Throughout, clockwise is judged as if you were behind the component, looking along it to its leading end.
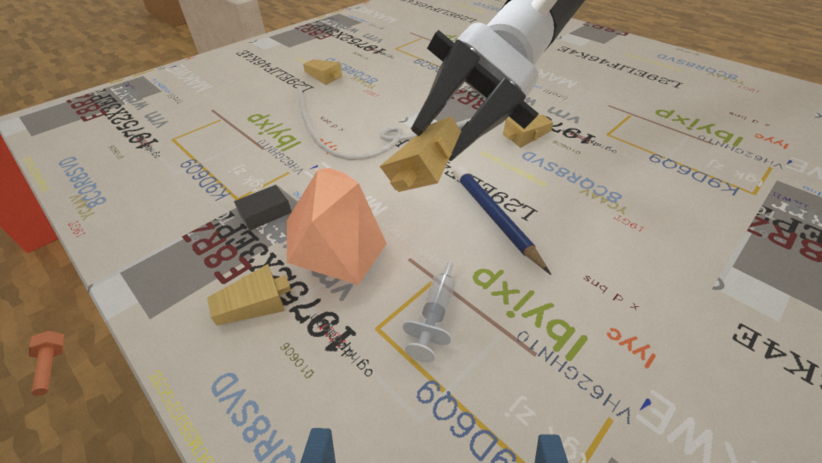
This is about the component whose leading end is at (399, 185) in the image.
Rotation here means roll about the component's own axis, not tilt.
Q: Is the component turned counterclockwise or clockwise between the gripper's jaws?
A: counterclockwise
